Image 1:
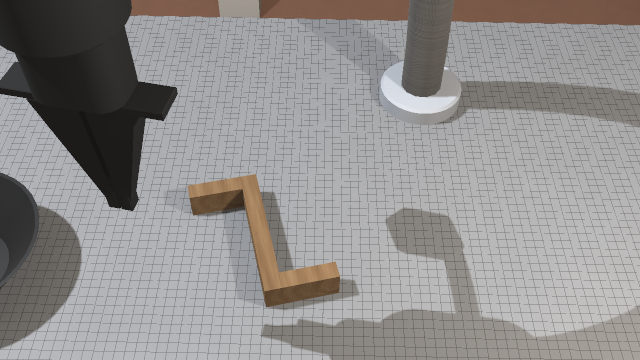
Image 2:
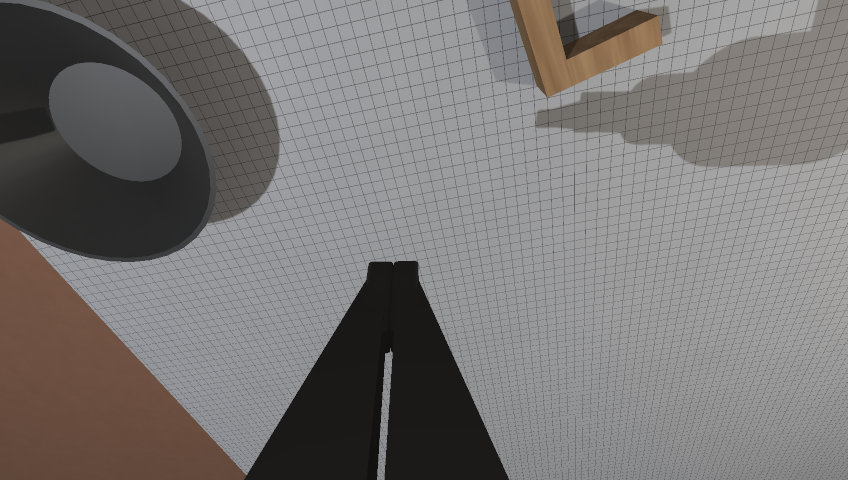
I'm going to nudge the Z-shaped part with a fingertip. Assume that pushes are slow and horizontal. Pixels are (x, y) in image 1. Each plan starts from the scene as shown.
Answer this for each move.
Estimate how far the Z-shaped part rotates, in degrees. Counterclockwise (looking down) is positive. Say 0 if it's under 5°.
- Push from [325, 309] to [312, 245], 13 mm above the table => 20
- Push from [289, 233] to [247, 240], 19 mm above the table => -14
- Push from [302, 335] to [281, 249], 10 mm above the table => 6
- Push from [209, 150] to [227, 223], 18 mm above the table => 12
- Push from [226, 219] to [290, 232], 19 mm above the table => -25
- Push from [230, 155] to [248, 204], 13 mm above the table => 0
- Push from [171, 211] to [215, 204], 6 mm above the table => -16
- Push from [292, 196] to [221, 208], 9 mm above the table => 30
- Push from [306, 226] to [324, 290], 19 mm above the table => -12
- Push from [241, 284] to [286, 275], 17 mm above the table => 20
